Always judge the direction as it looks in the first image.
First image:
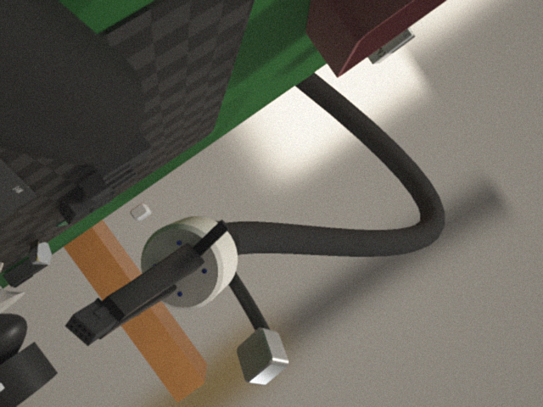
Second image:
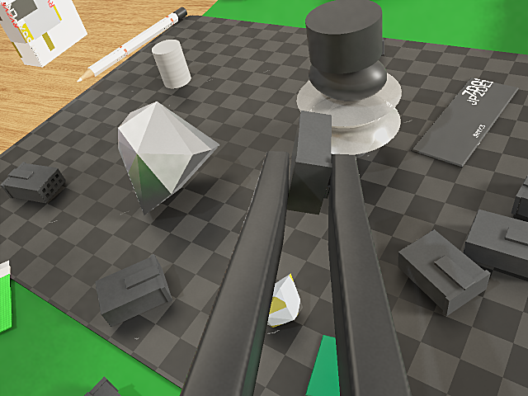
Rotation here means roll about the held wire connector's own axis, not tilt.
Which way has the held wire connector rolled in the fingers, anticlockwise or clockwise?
anticlockwise

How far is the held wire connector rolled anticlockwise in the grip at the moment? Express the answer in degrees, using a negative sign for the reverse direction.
8
